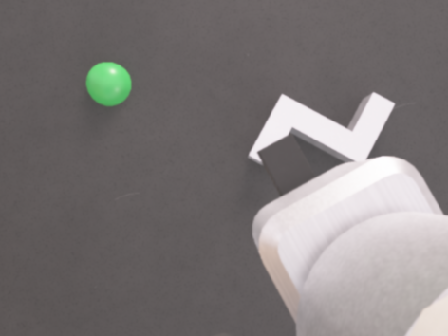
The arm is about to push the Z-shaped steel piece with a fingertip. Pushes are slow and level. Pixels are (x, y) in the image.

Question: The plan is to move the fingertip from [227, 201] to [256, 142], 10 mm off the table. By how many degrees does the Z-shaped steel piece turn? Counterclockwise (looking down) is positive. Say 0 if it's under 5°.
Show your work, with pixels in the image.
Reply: In the image, it goes mostly up.
The center of mass is at [318, 131].
The push's line passes left of the center of mass.
Pushing up, left of the center of mass, turns it clockwise.
Answer: -12
